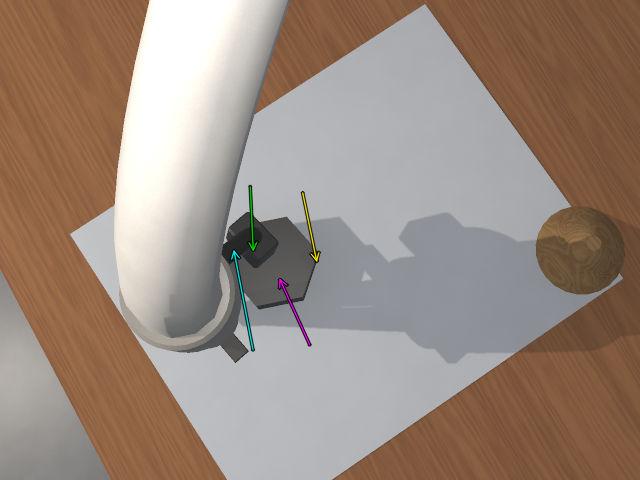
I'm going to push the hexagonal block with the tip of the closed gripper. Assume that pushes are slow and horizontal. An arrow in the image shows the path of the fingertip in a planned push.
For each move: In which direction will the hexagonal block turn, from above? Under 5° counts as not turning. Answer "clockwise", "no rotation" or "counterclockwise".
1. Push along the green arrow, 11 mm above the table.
counterclockwise
